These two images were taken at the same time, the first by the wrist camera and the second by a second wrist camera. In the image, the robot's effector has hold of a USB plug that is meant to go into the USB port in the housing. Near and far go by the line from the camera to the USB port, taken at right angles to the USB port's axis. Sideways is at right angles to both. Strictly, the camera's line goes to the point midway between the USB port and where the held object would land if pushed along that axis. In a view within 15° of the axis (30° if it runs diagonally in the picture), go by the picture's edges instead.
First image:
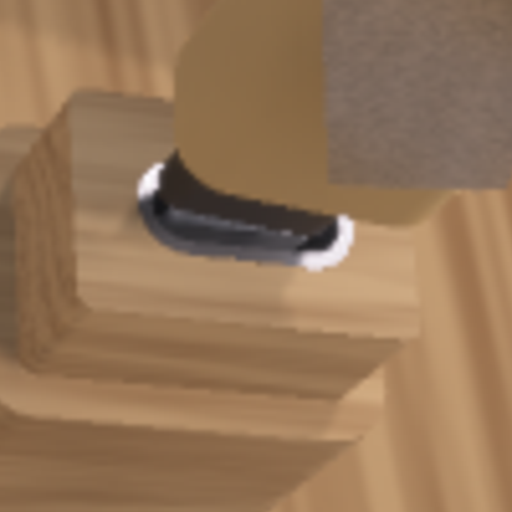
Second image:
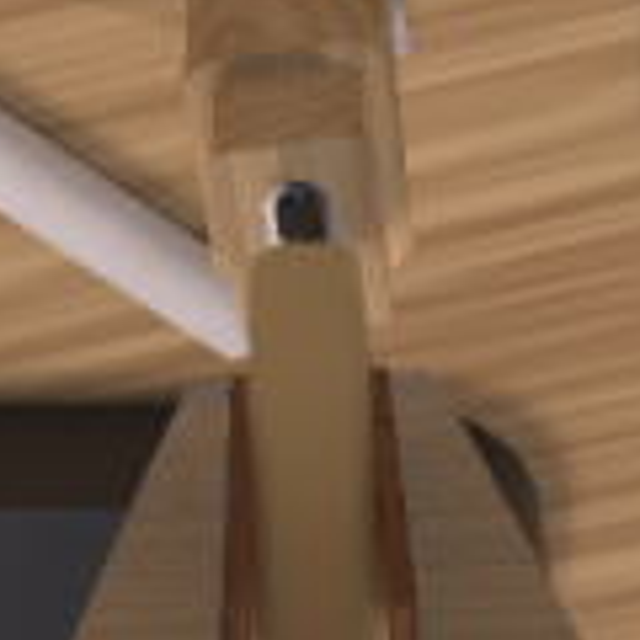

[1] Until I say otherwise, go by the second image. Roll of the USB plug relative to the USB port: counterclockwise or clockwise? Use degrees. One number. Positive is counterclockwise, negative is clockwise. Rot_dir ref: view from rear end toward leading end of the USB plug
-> -5.5
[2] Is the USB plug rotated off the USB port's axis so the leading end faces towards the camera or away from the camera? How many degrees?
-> 0.0°
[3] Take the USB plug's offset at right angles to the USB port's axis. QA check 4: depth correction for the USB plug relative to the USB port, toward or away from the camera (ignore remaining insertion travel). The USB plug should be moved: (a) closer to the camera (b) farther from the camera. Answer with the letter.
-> b
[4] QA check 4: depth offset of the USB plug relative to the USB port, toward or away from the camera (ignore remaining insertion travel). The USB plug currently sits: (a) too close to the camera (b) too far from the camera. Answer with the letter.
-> a
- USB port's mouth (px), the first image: (246, 214)
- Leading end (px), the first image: (241, 200)
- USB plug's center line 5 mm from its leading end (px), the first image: (286, 153)
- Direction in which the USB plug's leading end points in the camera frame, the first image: [-0.38, 0.39, 0.84]
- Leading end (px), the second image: (304, 242)
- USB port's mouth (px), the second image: (303, 240)
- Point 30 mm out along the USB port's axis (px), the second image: (316, 570)
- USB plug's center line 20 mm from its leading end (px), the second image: (312, 453)
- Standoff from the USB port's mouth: 1 mm
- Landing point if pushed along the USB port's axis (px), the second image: (303, 232)
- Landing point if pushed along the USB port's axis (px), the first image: (232, 210)
